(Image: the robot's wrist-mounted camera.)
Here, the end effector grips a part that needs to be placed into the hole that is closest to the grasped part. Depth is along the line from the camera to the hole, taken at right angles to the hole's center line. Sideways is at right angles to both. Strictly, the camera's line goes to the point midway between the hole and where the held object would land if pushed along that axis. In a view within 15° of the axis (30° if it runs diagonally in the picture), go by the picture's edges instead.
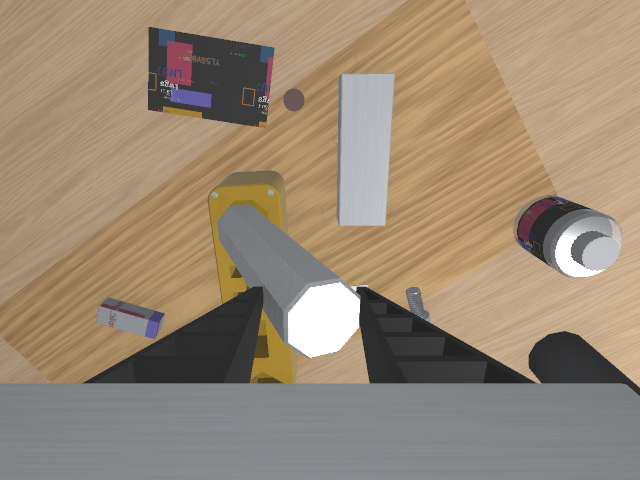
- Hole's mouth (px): (245, 222)
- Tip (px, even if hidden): (241, 227)
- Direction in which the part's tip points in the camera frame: [-0.38, -0.29, 0.88]
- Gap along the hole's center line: 10.4 mm
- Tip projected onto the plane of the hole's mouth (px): (243, 222)
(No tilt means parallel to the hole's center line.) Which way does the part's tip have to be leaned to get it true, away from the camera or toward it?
Toward
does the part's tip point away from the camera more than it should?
yes
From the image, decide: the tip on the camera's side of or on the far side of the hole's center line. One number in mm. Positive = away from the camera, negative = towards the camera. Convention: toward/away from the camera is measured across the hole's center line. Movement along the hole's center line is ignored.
0.8
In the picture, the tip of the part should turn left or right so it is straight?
right
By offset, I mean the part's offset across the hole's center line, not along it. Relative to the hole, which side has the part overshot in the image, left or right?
Left
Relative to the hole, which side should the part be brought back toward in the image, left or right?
Right
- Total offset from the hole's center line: 1.5 mm
